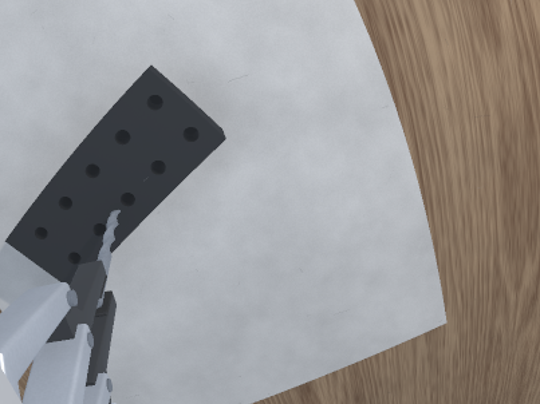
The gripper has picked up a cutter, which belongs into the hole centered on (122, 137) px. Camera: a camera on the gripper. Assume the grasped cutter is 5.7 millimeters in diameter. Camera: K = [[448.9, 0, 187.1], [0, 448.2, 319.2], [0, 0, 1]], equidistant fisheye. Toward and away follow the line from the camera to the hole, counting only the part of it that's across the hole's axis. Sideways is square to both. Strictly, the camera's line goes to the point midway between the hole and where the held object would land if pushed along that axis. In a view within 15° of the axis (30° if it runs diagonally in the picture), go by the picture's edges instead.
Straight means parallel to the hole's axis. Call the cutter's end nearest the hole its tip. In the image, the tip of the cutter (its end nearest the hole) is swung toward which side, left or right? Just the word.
left
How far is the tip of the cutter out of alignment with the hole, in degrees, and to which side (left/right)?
2.9 degrees, left
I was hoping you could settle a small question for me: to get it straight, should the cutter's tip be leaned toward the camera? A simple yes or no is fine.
No
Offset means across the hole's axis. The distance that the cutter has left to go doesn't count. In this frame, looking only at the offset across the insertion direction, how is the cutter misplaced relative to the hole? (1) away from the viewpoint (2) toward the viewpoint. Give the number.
1
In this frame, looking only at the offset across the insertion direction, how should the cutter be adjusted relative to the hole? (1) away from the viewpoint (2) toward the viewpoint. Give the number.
2
